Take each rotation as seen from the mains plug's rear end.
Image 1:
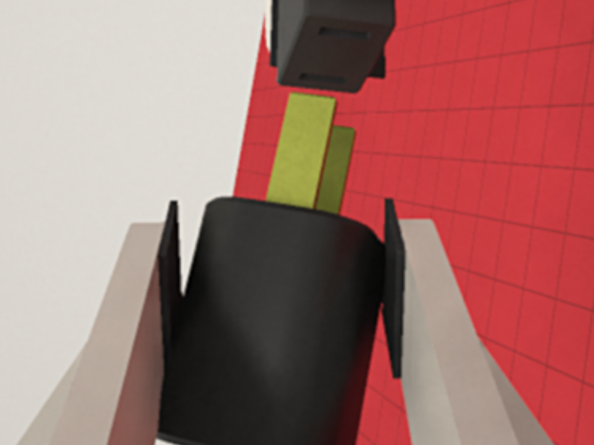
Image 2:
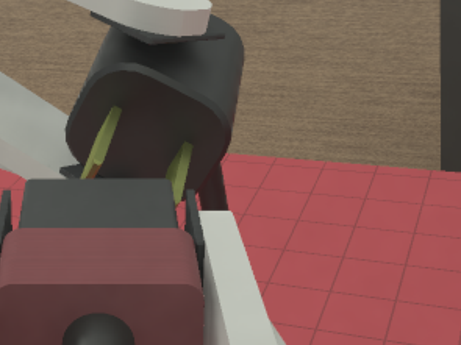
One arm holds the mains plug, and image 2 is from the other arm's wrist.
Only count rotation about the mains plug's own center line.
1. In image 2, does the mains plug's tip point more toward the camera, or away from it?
Toward
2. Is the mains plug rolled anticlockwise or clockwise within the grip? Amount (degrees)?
Anticlockwise, 15.6 degrees
